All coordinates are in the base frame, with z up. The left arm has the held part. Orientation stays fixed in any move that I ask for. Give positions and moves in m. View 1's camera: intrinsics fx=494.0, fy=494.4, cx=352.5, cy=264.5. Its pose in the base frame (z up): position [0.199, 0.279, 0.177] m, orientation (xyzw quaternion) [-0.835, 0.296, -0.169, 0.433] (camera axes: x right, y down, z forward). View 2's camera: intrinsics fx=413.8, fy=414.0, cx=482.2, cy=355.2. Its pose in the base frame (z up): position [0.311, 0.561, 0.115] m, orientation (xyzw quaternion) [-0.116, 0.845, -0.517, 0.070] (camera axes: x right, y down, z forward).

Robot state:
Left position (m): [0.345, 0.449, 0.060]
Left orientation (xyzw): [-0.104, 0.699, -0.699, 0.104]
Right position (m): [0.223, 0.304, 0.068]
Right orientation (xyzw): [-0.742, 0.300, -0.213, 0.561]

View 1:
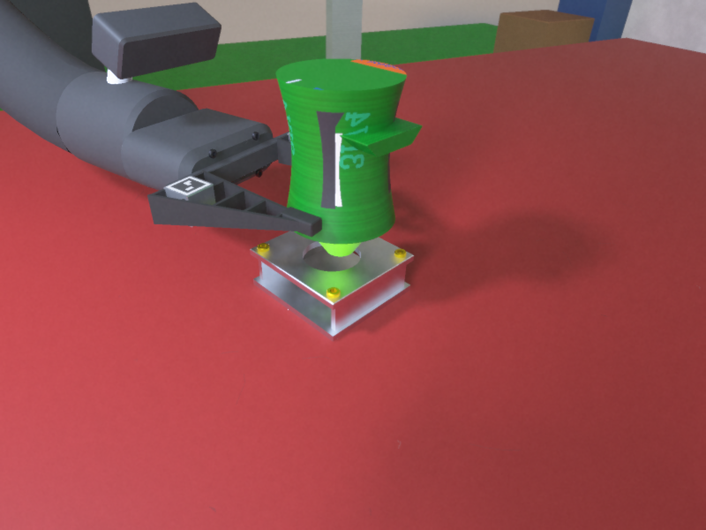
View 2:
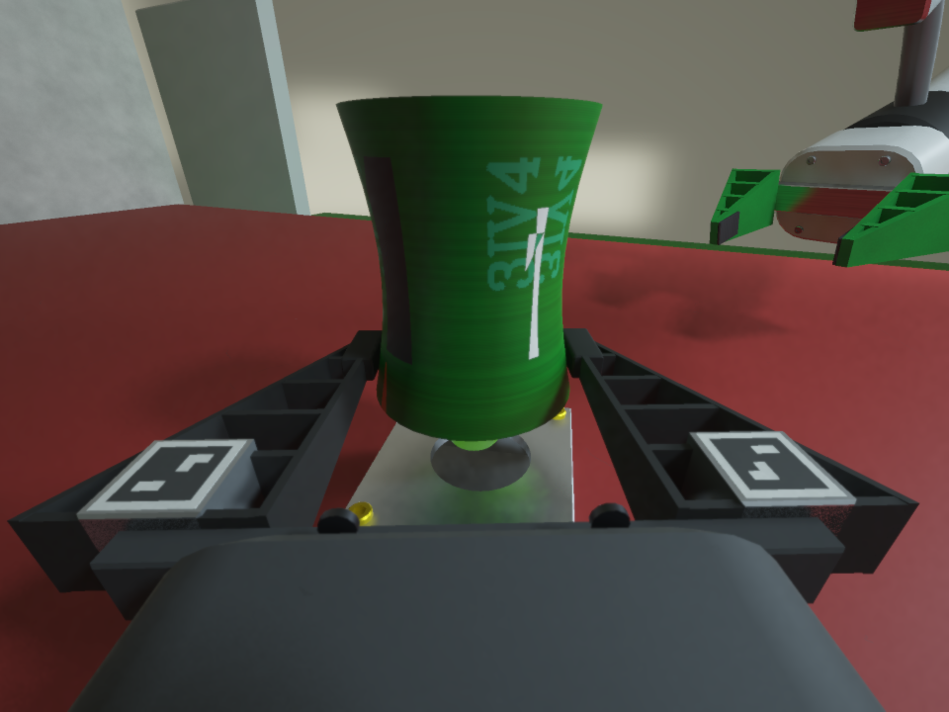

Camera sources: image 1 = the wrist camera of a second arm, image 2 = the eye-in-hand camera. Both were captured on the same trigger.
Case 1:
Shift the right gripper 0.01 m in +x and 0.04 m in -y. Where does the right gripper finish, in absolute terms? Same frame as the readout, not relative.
[0.233, 0.264, 0.068]
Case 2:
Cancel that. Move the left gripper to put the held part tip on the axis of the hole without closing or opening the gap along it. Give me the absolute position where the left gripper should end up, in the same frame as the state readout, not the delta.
[0.342, 0.452, 0.060]
